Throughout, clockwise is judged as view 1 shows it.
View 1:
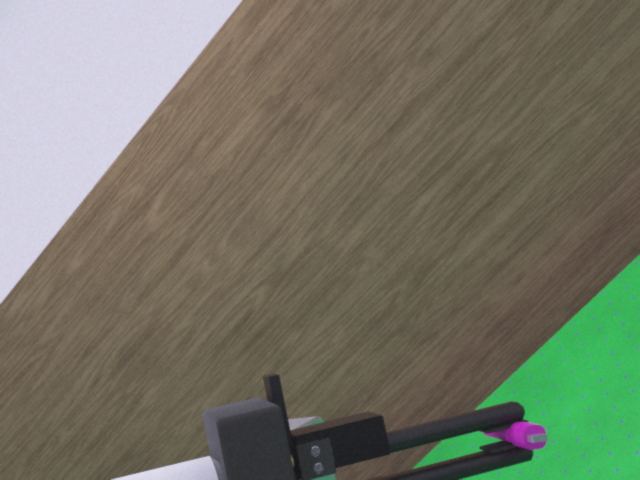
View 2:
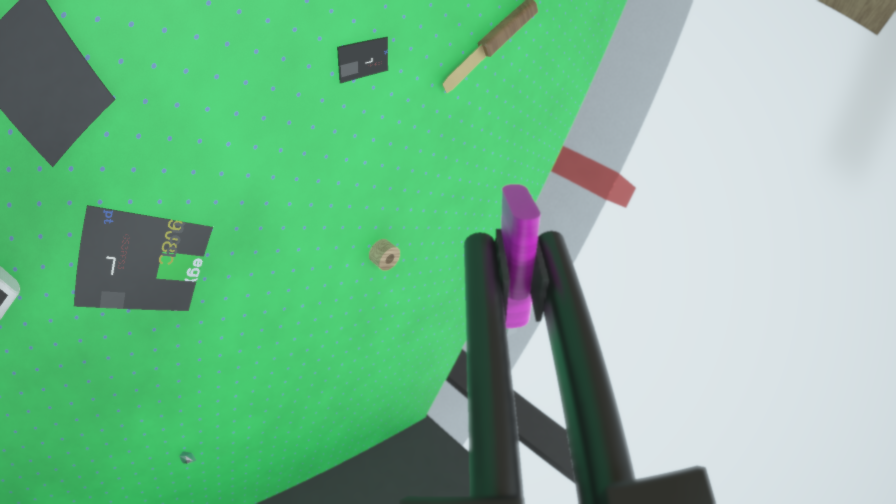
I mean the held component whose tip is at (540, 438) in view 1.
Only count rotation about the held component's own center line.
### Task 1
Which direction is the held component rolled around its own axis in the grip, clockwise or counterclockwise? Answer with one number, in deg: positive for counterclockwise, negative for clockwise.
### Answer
-6
